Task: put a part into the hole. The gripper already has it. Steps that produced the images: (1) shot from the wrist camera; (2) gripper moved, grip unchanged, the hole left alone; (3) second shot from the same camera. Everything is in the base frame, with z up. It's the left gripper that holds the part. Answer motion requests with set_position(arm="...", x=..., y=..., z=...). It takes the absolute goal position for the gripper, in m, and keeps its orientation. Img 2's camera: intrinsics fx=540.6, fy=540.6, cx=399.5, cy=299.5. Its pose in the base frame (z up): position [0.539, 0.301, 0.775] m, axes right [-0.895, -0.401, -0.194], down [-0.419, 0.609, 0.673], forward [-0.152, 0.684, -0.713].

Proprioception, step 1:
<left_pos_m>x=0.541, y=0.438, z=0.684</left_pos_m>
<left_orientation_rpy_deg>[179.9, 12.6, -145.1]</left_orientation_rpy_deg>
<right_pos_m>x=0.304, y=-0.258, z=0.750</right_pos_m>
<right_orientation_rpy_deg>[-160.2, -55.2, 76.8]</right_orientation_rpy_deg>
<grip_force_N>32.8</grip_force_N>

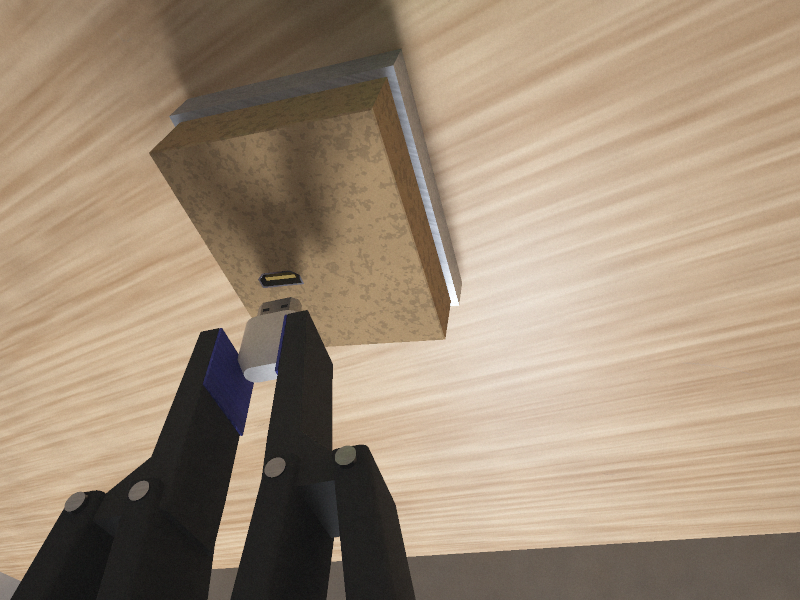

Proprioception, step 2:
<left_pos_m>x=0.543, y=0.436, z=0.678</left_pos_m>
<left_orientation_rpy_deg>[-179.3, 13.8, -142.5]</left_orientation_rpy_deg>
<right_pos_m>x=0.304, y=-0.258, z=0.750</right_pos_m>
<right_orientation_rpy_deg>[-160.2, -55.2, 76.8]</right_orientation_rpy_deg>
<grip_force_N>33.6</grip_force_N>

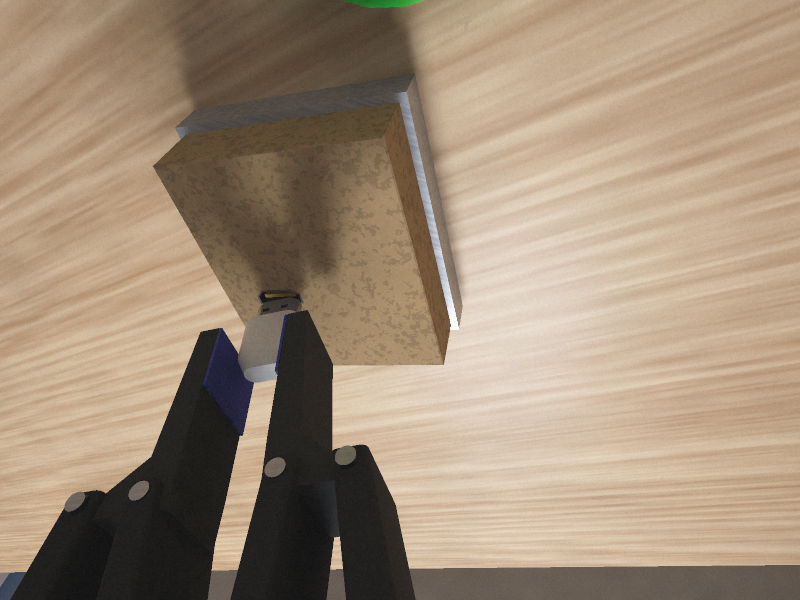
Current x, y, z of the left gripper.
x=0.543, y=0.436, z=0.678
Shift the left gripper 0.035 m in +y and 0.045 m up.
set_position(arm="left", x=0.543, y=0.471, z=0.723)
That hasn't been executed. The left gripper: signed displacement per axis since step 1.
x=0.002, y=-0.002, z=-0.006
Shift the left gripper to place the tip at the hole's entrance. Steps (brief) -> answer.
Now at x=0.543, y=0.436, z=0.678
Move by x=0.001, y=-0.001, z=-0.002
x: 0.543 + 0.001 = 0.544
y: 0.436 - 0.001 = 0.435
z: 0.678 - 0.002 = 0.676
Final answer: set_position(arm="left", x=0.544, y=0.435, z=0.676)
